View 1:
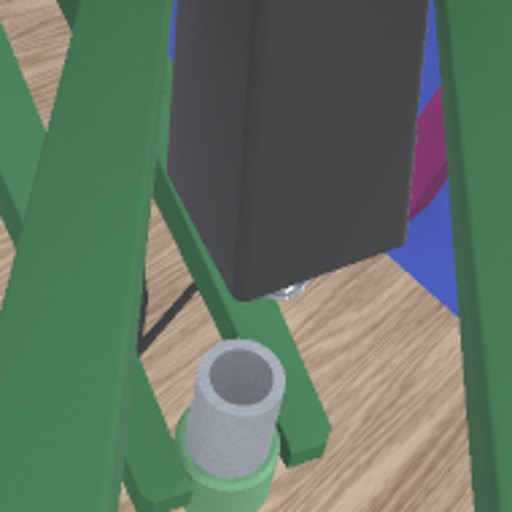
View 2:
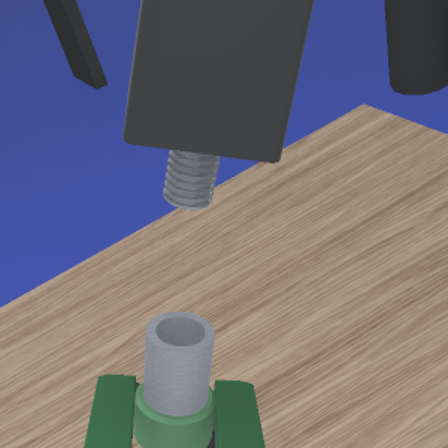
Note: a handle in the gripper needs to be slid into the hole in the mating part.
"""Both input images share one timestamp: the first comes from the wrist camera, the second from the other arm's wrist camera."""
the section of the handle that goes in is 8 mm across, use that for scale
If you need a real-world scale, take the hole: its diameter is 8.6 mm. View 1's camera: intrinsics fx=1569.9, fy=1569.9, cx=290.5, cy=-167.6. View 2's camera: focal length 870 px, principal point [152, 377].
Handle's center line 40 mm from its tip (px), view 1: [297, 38]
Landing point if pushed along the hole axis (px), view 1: [252, 390]

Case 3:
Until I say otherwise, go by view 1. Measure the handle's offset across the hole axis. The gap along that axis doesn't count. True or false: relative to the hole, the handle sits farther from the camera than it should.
False

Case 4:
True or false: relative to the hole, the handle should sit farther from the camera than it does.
True

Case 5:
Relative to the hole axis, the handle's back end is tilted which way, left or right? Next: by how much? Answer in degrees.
Left, 5°

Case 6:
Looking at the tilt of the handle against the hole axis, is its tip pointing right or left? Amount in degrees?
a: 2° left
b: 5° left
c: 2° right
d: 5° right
d
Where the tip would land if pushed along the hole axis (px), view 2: [177, 323]
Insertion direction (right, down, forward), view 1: [-0.15, 0.80, 0.59]
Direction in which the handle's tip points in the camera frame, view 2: [-0.13, 0.74, 0.66]
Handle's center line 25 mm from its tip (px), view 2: [215, 38]
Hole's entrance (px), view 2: [180, 331]
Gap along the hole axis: 24.1 mm
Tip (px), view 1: [278, 275]
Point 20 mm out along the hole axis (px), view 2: [188, 228]
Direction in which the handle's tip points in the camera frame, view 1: [-0.06, 0.80, 0.59]
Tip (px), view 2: [187, 197]
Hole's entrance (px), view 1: [241, 377]

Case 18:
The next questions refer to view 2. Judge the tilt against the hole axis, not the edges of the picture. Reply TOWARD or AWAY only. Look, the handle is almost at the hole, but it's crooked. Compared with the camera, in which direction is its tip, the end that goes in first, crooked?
AWAY

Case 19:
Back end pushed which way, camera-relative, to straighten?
Away from the camera.

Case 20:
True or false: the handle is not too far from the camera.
False

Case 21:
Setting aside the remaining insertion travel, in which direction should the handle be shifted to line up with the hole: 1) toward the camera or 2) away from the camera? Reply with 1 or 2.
1
